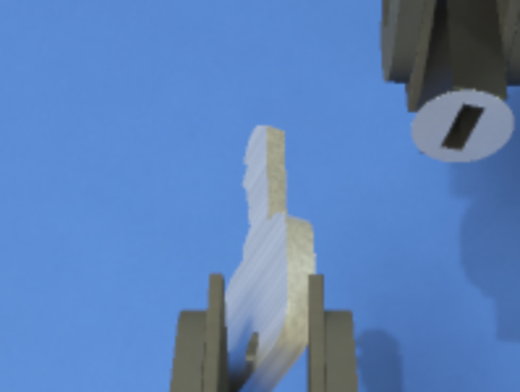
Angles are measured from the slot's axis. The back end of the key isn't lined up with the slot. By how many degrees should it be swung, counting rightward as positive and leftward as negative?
-3°
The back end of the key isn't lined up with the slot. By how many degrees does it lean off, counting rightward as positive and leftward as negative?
+3°
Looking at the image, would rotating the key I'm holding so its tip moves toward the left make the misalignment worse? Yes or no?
Yes
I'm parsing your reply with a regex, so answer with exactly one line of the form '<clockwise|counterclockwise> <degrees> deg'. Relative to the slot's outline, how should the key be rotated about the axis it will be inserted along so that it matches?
counterclockwise 12 deg
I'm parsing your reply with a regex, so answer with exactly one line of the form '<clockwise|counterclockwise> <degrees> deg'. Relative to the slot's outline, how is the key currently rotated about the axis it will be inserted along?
clockwise 12 deg
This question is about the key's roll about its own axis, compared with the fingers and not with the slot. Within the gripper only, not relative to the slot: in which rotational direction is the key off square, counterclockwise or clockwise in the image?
Clockwise
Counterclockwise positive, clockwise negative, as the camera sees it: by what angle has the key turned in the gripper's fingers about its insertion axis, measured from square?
-25°
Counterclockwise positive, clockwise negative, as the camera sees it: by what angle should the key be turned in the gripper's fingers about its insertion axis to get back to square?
25°
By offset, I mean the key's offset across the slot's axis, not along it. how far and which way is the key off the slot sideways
28 mm left
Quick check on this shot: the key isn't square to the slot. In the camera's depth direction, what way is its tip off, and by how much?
Away from the camera, 4°
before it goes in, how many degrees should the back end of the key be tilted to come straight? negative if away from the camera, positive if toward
-4°
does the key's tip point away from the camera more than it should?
yes
